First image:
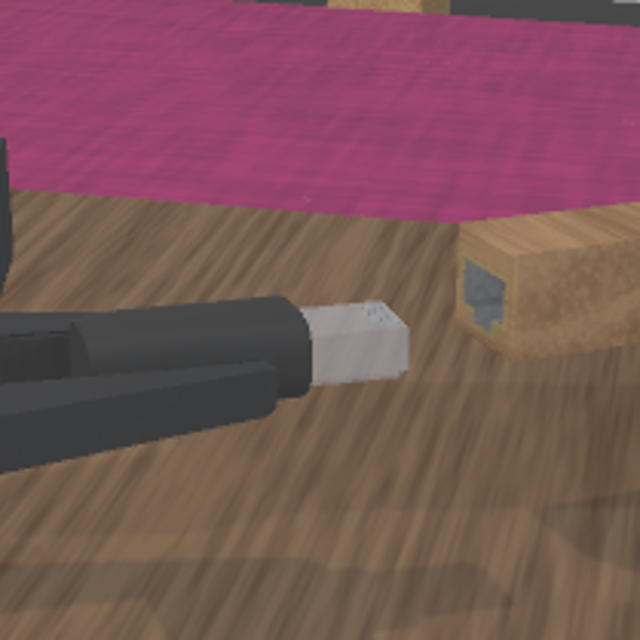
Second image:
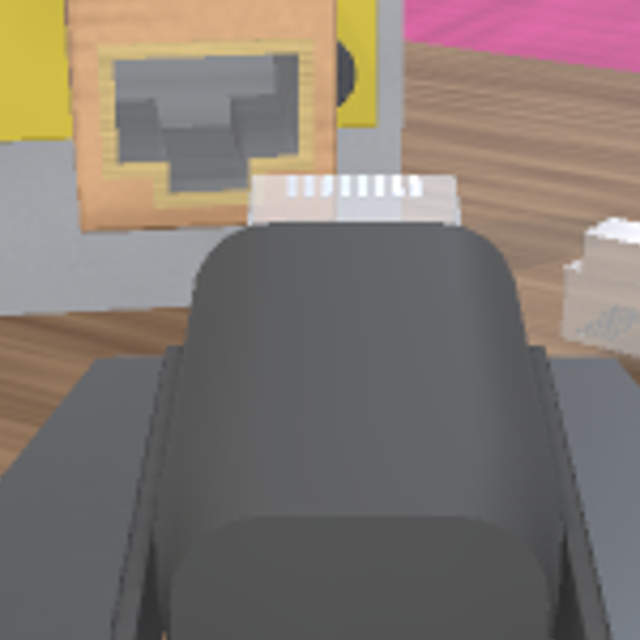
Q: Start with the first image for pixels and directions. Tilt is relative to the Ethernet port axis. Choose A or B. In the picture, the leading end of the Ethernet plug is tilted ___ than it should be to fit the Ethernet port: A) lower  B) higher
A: A
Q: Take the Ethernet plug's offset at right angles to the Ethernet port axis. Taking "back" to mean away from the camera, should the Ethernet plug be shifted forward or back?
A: back
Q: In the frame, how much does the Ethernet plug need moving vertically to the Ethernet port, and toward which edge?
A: 4.5 mm, toward the top edge
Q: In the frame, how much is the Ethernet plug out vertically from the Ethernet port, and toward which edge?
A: 4.5 mm, toward the bottom edge
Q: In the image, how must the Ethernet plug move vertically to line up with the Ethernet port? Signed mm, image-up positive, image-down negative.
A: +4.5 mm
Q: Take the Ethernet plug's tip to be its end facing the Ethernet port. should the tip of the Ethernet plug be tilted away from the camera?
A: yes
